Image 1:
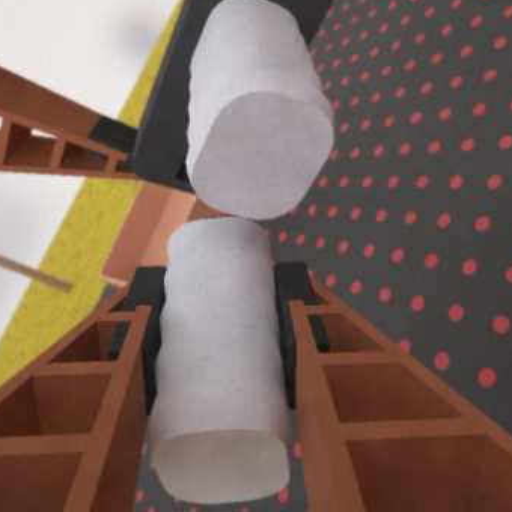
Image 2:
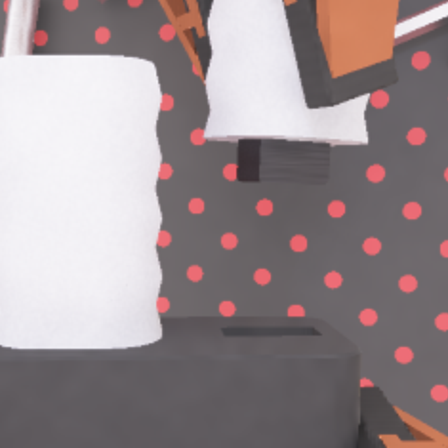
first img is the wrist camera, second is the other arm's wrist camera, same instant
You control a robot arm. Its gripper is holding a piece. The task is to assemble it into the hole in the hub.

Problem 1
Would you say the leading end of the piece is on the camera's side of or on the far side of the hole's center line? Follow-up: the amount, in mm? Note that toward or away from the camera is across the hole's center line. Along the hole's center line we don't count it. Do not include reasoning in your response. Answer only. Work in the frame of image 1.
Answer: far side, 6.3 mm
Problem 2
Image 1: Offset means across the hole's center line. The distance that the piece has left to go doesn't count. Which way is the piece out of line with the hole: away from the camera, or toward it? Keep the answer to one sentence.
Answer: It is out of line away from the camera.
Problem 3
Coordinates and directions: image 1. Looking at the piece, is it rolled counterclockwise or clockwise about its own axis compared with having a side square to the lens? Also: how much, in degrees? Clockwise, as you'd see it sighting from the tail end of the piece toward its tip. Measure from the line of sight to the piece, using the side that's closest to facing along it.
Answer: counterclockwise, 7.2°
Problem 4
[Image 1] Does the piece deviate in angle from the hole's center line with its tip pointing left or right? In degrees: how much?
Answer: right, 1.5°
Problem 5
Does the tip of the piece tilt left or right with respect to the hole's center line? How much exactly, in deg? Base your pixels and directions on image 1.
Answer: right, 1.5°
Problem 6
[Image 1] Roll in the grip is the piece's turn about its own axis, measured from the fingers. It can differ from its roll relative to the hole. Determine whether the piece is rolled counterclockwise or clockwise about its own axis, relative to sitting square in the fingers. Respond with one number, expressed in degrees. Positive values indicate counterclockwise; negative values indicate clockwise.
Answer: 5.8
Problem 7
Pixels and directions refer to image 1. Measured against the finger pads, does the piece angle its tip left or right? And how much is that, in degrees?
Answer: left, 0.2°
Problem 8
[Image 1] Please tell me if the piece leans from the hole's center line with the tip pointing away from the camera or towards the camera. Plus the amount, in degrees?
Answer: towards, 1.5°
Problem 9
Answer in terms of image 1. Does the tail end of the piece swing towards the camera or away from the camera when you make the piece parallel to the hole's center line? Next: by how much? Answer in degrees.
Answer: towards, 1.5°
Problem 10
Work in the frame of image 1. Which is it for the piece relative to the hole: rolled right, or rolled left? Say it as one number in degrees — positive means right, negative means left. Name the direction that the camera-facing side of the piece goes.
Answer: -29.3
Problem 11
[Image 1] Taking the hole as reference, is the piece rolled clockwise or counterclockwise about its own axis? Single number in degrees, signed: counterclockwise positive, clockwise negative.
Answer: 29.3
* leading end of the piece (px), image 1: [221, 239]
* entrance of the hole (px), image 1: [197, 159]
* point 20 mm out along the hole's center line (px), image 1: [196, 202]
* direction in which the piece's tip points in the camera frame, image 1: [-0.05, -0.60, 0.80]
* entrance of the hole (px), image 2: [270, 331]
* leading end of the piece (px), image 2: [282, 182]
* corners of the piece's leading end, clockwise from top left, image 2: [238, 181], [303, 183], [325, 184], [260, 182]
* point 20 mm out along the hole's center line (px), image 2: [271, 224]
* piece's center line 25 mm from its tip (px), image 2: [290, 50]
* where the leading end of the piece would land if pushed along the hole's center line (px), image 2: [280, 322]
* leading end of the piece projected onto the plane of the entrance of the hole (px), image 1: [218, 176]
